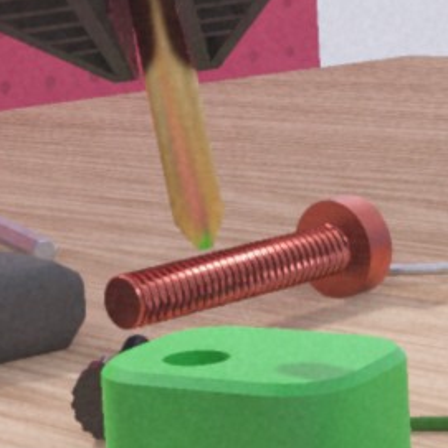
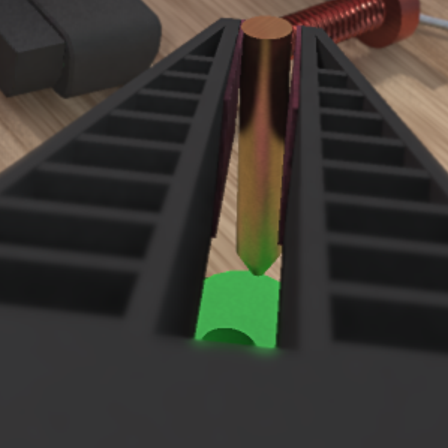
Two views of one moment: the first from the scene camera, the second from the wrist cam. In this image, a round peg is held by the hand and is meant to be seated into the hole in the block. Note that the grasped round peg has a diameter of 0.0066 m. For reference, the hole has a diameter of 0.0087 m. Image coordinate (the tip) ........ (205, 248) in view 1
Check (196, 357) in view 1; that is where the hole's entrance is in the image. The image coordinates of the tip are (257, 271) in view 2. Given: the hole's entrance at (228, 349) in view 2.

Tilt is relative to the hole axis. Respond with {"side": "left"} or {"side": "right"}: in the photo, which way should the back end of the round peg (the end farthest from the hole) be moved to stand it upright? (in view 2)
{"side": "right"}
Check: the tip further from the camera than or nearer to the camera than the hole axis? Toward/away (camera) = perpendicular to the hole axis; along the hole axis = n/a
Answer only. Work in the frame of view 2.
further
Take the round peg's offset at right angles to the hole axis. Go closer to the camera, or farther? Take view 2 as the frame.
Closer.
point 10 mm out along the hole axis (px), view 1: (191, 280)
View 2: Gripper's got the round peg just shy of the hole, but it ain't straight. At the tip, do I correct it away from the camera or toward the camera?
Away
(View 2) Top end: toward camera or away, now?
away
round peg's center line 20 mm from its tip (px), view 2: (262, 154)
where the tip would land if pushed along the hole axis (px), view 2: (242, 338)
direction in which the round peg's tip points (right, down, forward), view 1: [0.20, 0.98, 0.06]
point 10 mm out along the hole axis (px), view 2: (239, 299)
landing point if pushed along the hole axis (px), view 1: (211, 352)
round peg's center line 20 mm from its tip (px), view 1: (173, 94)
